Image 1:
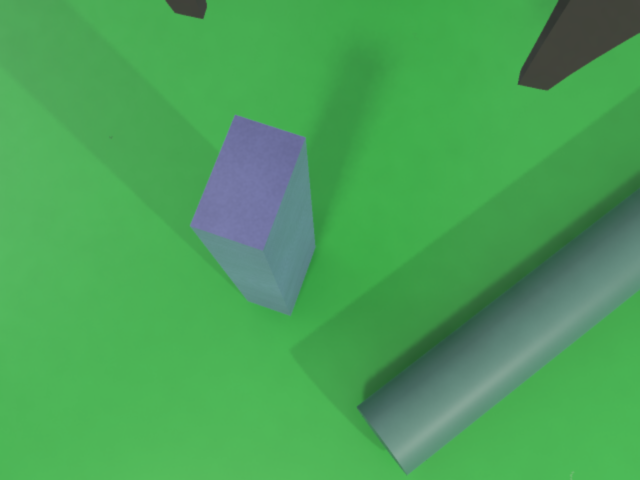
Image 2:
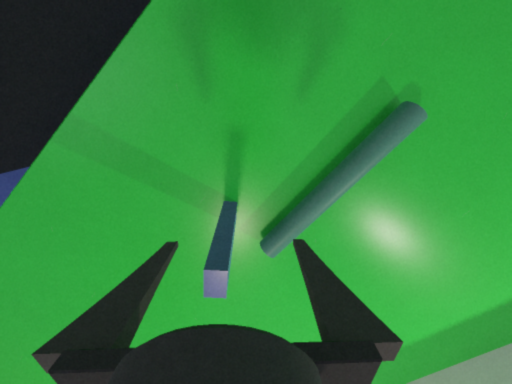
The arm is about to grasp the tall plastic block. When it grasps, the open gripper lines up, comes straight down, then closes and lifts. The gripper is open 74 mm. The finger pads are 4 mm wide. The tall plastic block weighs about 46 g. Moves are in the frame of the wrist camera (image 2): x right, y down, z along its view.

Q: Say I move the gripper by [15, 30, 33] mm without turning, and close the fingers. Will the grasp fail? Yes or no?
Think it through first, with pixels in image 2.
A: Open fingertips: [213, 268] and [303, 266]
Their height above the table: 91 mm
Way in: a finger hits the tall plastic block at [203, 289].
Answer: Yes

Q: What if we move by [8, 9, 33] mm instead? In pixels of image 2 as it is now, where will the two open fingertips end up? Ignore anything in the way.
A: [204, 242] and [294, 241]

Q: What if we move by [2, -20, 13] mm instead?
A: [188, 210] and [291, 209]
